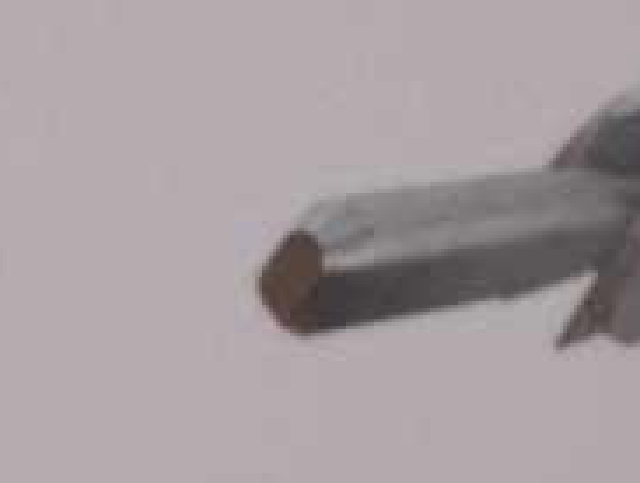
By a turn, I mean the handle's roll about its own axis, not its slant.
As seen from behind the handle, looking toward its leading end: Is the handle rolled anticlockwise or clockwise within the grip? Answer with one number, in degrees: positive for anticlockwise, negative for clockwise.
4.6
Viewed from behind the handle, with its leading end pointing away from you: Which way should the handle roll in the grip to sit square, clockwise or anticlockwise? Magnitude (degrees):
clockwise, 4.6°
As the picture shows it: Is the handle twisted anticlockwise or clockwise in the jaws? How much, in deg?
clockwise, 4.6°
